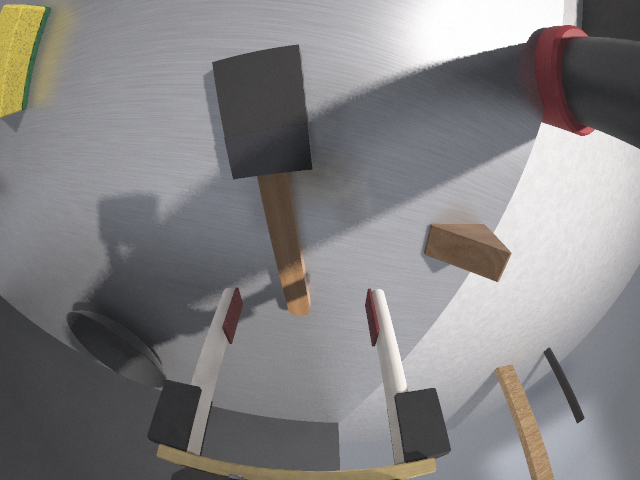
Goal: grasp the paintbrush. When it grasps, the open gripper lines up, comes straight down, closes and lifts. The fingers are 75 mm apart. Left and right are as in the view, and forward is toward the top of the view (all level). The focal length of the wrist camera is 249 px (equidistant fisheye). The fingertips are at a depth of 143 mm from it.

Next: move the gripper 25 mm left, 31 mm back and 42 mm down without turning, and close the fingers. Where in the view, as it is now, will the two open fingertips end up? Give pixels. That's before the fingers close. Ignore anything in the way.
[232, 284] and [323, 286]

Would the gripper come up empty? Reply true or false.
false
